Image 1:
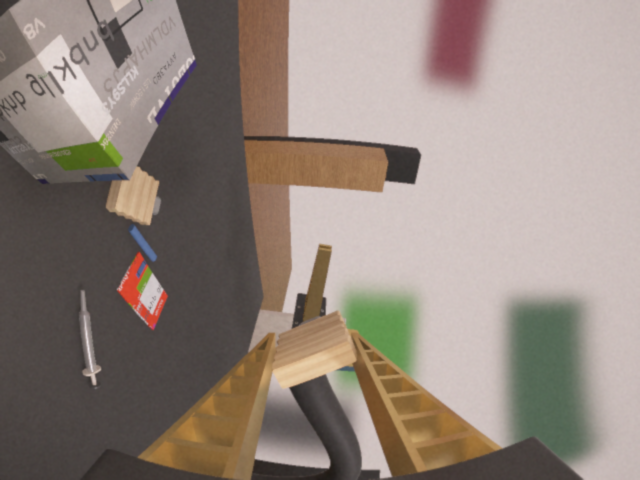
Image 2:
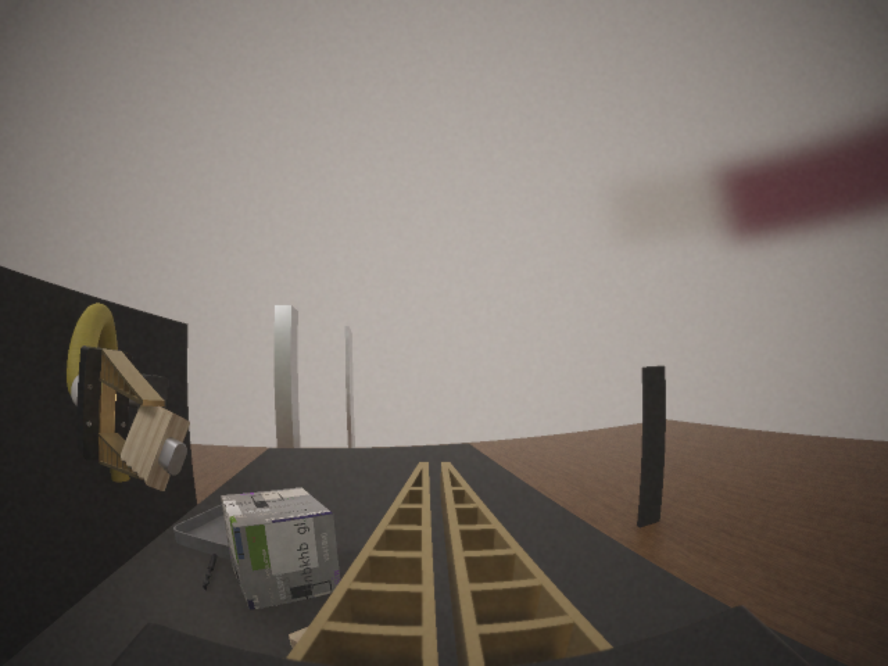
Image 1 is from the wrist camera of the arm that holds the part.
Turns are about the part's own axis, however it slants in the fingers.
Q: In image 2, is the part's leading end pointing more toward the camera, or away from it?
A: toward
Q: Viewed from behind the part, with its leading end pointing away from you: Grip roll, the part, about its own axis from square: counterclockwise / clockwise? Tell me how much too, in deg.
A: 24° counterclockwise
